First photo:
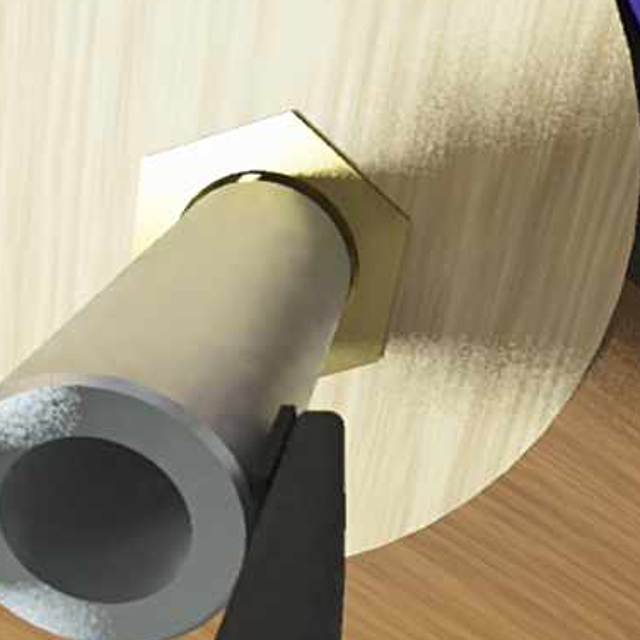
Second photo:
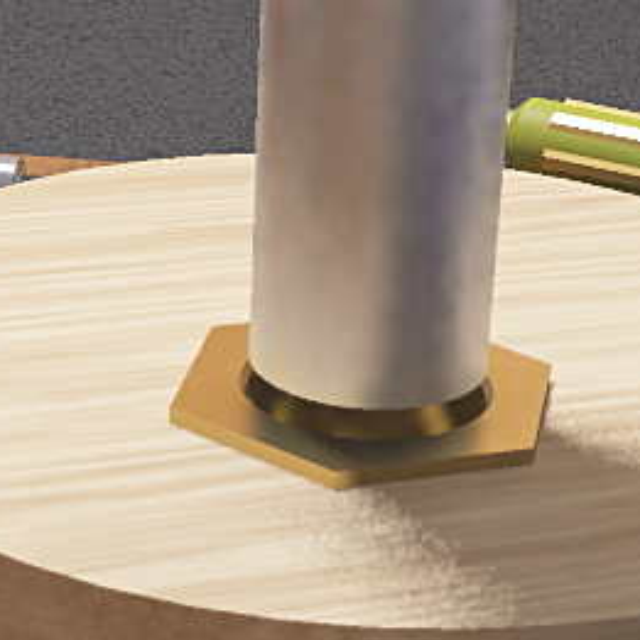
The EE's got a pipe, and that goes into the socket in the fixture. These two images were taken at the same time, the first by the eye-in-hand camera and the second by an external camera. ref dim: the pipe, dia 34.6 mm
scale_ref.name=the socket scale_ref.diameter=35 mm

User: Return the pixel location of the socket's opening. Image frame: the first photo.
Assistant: x=265, y=264

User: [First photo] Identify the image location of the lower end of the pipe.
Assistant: x=261, y=270

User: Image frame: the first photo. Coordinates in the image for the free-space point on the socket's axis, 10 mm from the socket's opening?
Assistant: x=254, y=280

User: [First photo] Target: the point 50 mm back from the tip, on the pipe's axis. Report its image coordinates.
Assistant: x=193, y=373

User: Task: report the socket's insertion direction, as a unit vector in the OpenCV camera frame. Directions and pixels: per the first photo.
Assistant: [0.03, -0.40, 0.91]

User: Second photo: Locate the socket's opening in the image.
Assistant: x=366, y=384

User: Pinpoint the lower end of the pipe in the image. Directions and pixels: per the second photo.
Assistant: x=368, y=359

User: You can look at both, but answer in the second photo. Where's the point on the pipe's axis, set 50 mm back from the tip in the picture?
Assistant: x=388, y=24

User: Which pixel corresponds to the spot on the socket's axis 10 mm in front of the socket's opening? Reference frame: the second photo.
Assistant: x=370, y=321

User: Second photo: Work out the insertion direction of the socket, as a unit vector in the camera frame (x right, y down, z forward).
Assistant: [-0.09, 0.88, 0.47]

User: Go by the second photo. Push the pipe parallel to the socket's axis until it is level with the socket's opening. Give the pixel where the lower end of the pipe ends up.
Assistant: x=367, y=384

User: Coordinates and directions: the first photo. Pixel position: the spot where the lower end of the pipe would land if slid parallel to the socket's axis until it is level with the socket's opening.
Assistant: x=265, y=264

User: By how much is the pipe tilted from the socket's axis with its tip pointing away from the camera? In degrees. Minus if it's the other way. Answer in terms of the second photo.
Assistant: 0
